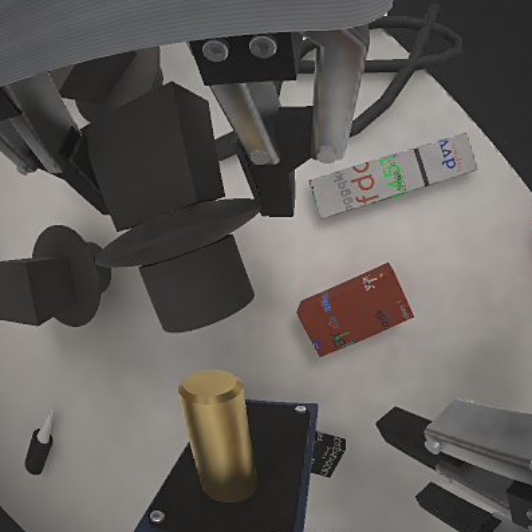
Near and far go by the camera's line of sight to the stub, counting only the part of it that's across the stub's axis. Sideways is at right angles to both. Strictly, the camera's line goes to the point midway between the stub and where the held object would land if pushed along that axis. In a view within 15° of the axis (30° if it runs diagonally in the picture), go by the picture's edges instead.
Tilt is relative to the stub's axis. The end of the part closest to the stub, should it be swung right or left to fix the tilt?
It should be swung left.
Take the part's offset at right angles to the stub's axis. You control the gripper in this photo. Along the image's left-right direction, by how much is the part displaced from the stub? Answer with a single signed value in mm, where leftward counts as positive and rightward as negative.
-2.5 mm
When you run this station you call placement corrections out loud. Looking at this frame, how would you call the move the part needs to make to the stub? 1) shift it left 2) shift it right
1
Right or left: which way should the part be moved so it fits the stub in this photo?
left
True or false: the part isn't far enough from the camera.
False
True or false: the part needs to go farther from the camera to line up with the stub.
False
